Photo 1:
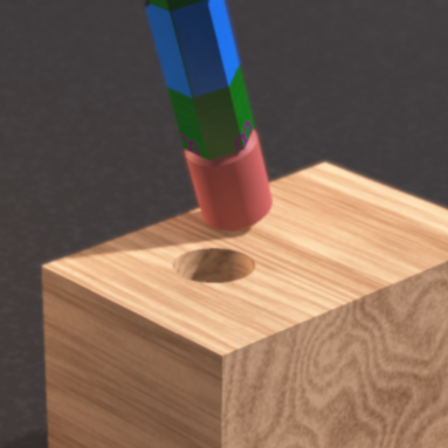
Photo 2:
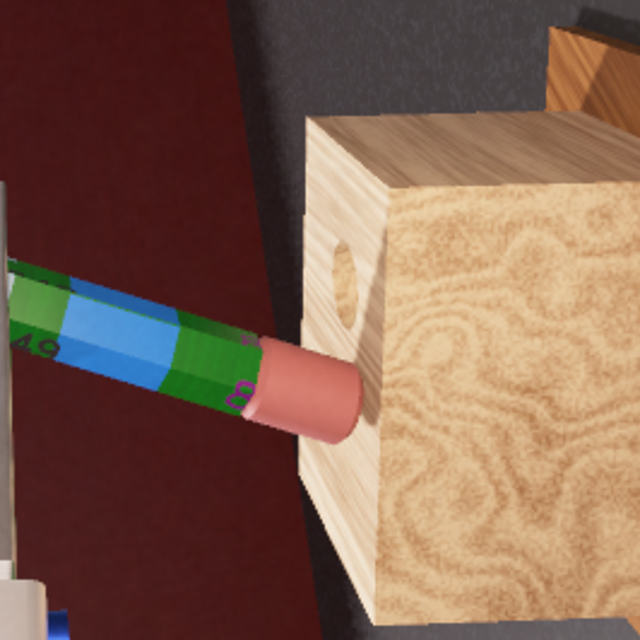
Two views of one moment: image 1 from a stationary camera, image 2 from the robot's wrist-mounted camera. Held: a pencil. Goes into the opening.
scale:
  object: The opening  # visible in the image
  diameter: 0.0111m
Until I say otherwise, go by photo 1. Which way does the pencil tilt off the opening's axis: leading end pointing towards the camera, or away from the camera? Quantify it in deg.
15° away
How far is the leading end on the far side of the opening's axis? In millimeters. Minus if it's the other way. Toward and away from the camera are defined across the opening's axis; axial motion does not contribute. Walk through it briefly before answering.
Photo 1: leading end at (238, 212), opening at (213, 265)
Photo 2: leading end at (349, 405), opening at (344, 284)
Let g be the gap along the axis, d the offset away from photo 1's camera, and s the offset to the right in photo 1
s ≈ 3.3 mm
In photo 1 it looks 7.3 mm out along the axis: 0.91 g + 0.42 d = 7.3
In photo 2 it looks 14.4 mm across the axis (down is positive): 0.9 d + 0.44 s = 14.4
Solving: g = 1.4 mm, d = 14.4 mm
So: 14.4
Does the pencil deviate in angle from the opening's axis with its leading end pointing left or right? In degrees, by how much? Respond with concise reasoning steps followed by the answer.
Leading end at (238, 212)
30 mm back along its center line: (192, 34)
If it were straight, that would be at (240, 4)
The difference has a component of 47.4 px left
At about 7.64 px/mm, that's 47.4 / 7.64 = 6.2 mm
Its back end leans asin(6.2 / 30) = 12° that way, so its leading end points right
So: 12° right
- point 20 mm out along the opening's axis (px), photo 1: (214, 124)
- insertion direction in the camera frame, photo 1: [0.02, 0.89, 0.46]
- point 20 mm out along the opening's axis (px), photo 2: (186, 289)
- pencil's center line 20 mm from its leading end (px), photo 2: (193, 357)
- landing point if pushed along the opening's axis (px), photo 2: (361, 405)
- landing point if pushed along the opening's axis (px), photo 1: (238, 222)
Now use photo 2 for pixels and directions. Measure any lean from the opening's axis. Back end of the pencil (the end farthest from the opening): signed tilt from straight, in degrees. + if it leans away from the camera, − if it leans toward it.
-6°
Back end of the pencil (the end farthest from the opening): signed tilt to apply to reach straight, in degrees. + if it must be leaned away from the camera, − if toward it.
6°
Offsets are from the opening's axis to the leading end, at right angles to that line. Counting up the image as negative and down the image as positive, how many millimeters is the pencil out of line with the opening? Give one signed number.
+14.5 mm
